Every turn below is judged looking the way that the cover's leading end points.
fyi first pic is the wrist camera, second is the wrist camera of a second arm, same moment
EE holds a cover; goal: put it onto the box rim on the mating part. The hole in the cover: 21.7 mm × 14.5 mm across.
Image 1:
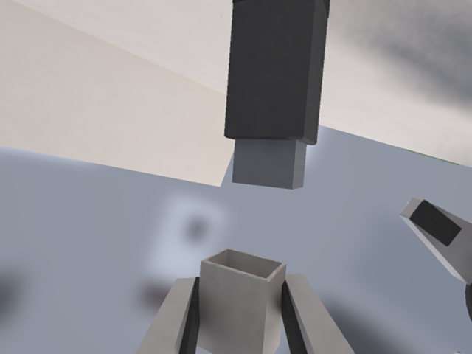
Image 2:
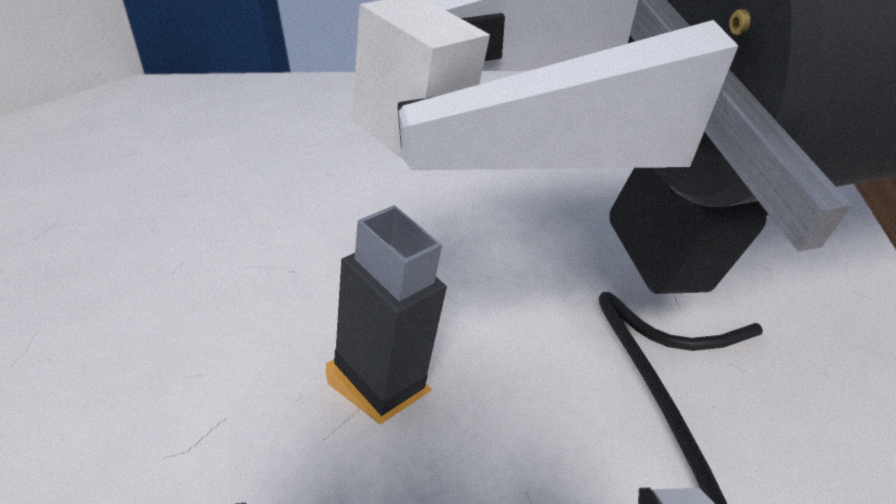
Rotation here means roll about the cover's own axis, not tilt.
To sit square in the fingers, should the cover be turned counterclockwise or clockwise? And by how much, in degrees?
Clockwise, 29°
